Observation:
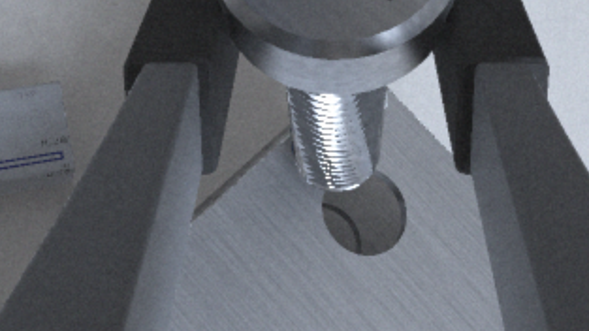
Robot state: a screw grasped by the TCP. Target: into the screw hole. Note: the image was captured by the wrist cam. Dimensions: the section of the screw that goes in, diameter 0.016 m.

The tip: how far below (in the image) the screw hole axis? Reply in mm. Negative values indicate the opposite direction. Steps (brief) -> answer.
Tip at (336, 150), screw hole at (364, 210)
Gap along the axis ≈ 3.8 mm
Pushed straight in, it lands at (329, 157)
Its miss has a component of 49.7 px up in the image
Scale that way ≈ 5.38 px/mm
Offset = 49.7 / 5.38 = 9.2 mm
So: -9.2

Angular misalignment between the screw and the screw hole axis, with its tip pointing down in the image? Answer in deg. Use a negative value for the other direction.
0

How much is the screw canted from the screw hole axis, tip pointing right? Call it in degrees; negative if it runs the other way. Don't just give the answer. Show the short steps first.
Tip at (336, 150)
50 mm back along its center line: (336, 31)
If it were straight, that would be at (448, 40)
The difference has a component of 106.4 px left
At about 6.74 px/mm, that's 106.4 / 6.74 = 15.8 mm
Its rear end leans asin(15.8 / 50) = 18° that way, so its tip points right
So: 18

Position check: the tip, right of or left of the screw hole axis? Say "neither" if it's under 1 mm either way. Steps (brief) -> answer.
Tip at (336, 150), screw hole at (364, 210)
Gap along the axis ≈ 3.8 mm
Pushed straight in, it lands at (329, 157)
Its miss has a component of 35.1 px left
Scale that way ≈ 5.25 px/mm
Offset = 35.1 / 5.25 = 6.7 mm
So: left
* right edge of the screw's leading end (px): (376, 150)
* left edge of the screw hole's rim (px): (322, 206)
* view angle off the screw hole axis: 25 degrees
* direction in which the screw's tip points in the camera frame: [0.00, 0.48, 0.87]
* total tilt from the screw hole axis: 18 degrees
